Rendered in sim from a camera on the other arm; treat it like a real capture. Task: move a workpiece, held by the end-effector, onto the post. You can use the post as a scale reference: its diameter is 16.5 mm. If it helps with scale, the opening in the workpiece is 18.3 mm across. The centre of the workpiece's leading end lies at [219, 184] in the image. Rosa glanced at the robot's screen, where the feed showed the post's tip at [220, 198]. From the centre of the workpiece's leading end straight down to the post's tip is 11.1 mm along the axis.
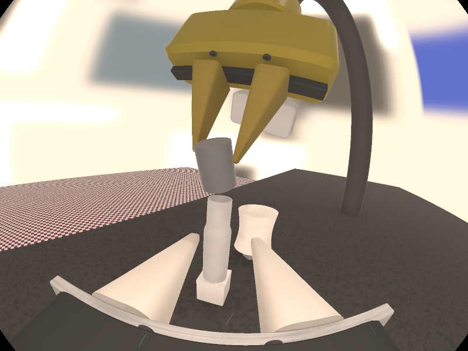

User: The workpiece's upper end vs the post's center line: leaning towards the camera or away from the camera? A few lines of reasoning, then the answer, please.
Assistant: If it were straight, the workpiece would be seen about 77° from end-on
It's seen about 62° from end-on
Its upper end leans 77 - 62 = 15° towards the camera, so its lower end points away from the camera
So: towards
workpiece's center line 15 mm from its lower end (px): [215, 161]
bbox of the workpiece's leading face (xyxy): [202, 176, 236, 194]
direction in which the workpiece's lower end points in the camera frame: [0.11, 0.90, 0.42]
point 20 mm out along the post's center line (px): [222, 168]
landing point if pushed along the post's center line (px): [218, 202]
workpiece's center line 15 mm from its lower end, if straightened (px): [221, 160]
